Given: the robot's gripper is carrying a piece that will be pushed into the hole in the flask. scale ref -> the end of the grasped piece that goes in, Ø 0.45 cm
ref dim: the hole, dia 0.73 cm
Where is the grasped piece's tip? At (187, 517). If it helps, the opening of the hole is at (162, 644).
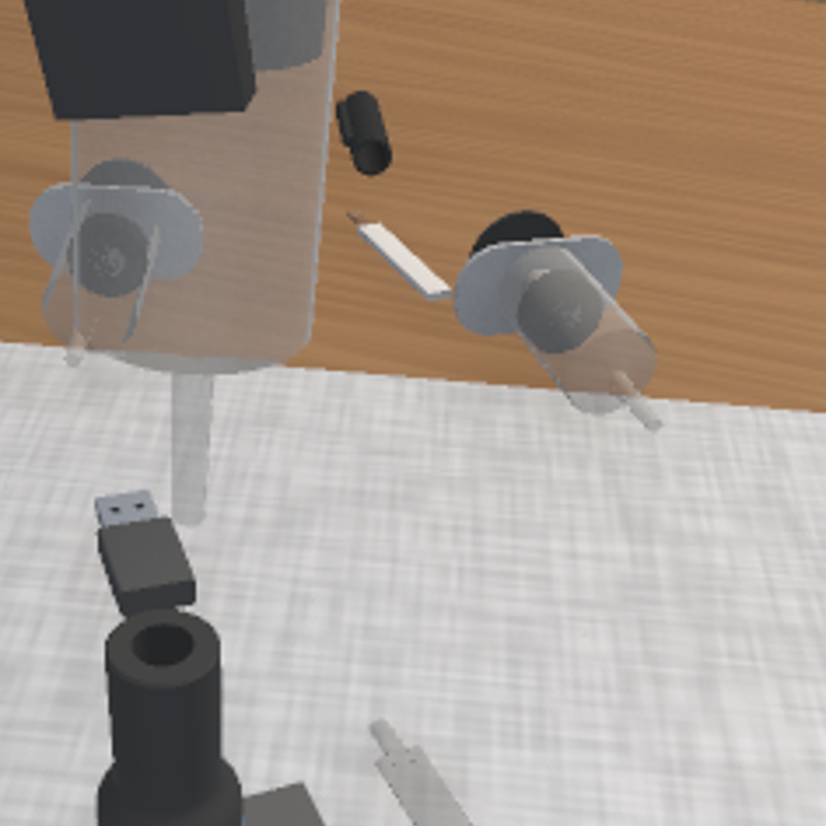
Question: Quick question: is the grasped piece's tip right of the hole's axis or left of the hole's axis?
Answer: right
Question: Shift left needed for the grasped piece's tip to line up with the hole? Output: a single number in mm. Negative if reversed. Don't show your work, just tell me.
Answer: +3
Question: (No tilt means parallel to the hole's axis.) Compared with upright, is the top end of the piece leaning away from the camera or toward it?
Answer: away
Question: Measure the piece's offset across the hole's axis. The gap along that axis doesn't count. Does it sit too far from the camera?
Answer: Yes.
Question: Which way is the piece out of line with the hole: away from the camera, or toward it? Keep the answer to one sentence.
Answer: It is out of line away from the camera.
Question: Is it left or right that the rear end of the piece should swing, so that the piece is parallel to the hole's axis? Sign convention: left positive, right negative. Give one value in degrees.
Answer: +3
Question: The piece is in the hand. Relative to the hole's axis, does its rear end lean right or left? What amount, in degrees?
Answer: right, 3°
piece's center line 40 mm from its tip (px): (200, 159)
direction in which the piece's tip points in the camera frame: [-0.09, 0.82, 0.57]
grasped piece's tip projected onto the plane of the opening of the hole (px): (190, 625)
